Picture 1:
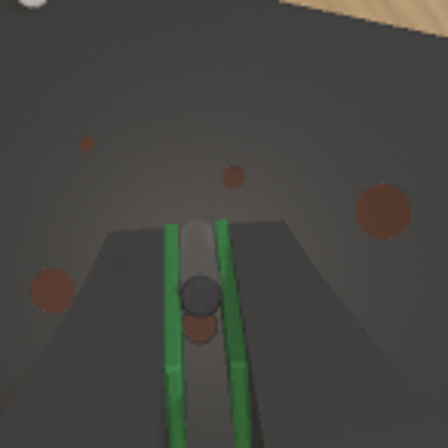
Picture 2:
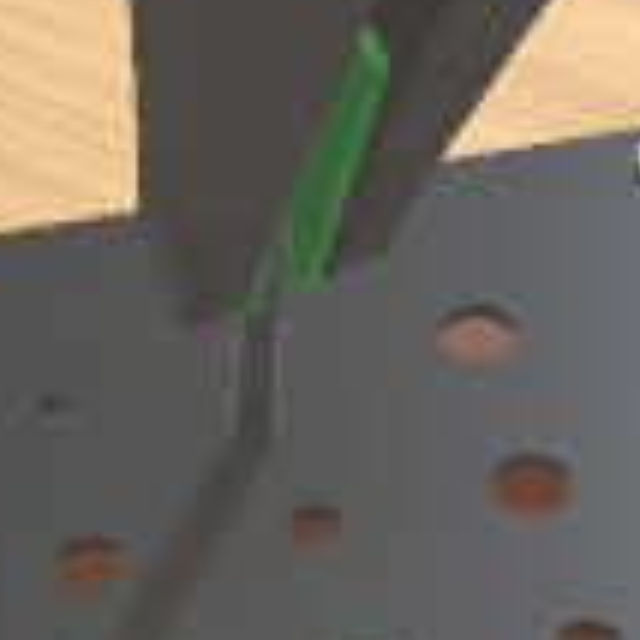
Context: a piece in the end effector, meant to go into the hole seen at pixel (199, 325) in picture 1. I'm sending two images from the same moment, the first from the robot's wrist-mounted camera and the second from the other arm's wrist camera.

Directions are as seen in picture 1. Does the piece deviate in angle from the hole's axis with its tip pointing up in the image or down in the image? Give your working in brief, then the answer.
Tip at x=196, y=235
30 mm back along its center line: x=199, y=273
If it were straight, that would be at x=195, y=226
The difference has a component of 47.3 px down in the image
At about 9.69 px/mm, that's 47.3 / 9.69 = 4.9 mm
Its rear end leans asin(4.9 / 30) = 9° that way, so its tip points up in the image
So: Up
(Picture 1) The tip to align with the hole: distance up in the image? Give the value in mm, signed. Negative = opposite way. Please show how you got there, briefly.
Tip at x=196, y=235, hole at x=199, y=325
Gap along the axis ≈ 0.4 mm
Pushed straight in, it lands at x=196, y=235
Its miss has a component of 90.7 px up in the image
Scale that way ≈ 7.84 px/mm
Offset = 90.7 / 7.84 = 11.6 mm
So: -11.6
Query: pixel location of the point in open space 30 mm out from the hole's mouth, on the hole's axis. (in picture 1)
x=199, y=338
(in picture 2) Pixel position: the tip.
x=252, y=434
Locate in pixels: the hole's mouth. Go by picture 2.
x=312, y=522
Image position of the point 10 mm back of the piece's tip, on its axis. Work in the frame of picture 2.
x=256, y=363
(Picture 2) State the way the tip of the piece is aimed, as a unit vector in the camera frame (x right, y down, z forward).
[-0.06, 0.47, 0.88]
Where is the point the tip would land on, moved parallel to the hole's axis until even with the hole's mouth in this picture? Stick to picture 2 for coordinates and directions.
x=252, y=438
